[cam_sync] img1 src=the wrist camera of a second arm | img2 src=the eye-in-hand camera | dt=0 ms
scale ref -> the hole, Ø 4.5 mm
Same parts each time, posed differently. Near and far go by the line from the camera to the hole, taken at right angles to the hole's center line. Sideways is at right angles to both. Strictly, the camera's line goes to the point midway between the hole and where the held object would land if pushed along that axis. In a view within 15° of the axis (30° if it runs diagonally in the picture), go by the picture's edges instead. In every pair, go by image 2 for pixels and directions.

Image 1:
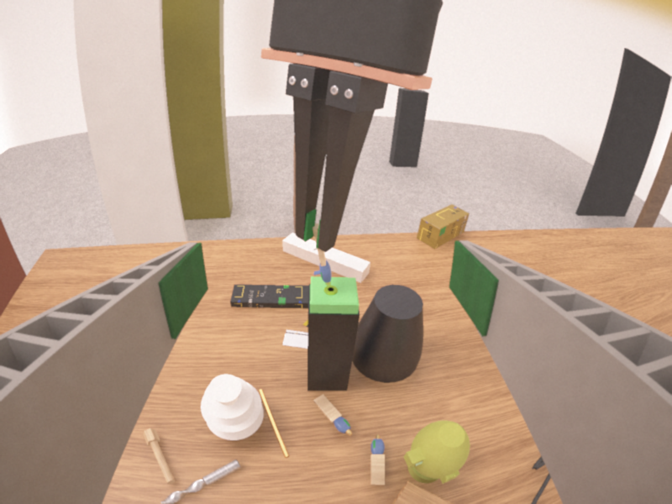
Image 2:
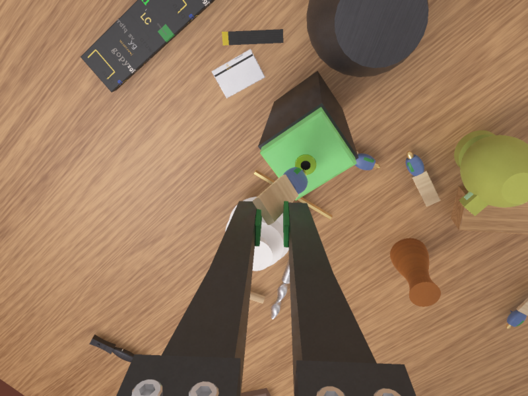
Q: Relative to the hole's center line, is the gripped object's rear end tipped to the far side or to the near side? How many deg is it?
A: 2 deg to the near side

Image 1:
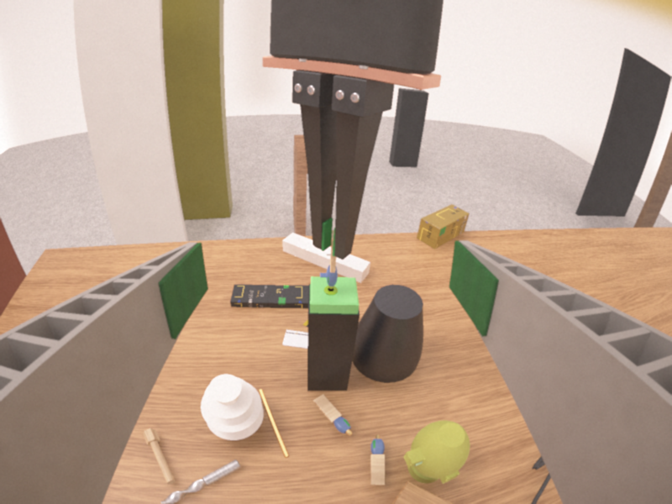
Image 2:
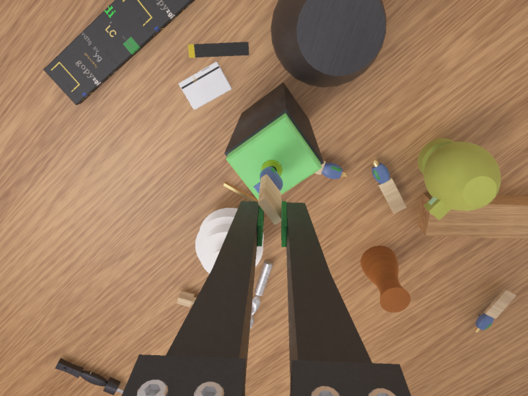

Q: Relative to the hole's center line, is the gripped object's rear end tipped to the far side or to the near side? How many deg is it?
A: 0 deg

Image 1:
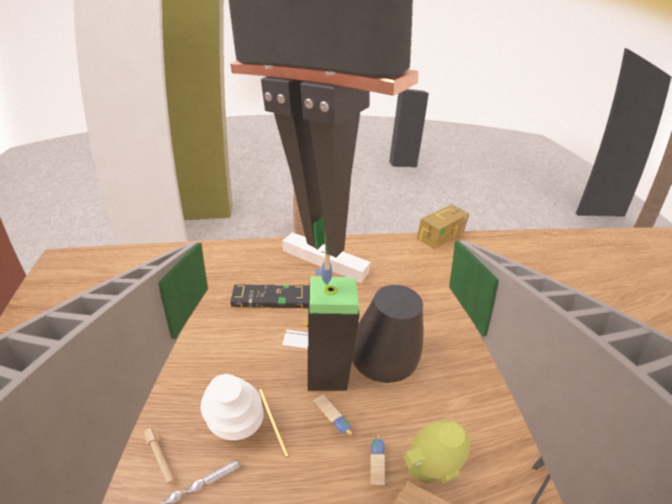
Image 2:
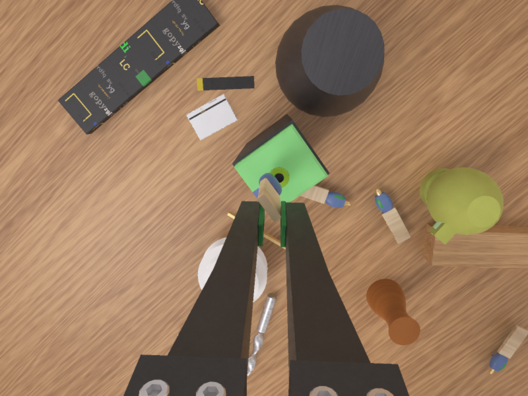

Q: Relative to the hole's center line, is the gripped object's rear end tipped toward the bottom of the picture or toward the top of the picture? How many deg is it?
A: 3 deg down

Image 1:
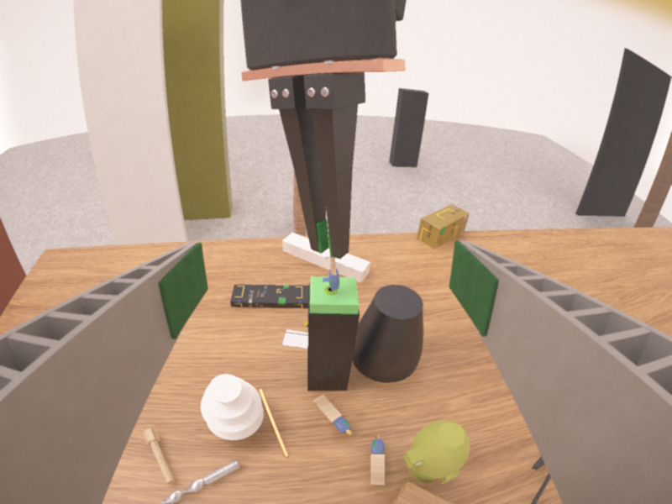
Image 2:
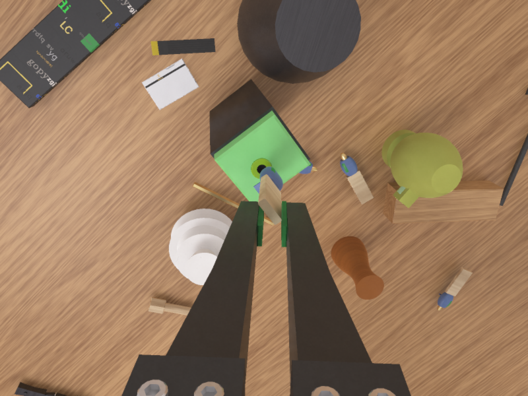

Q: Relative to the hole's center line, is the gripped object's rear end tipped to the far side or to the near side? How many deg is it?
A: 4 deg to the near side
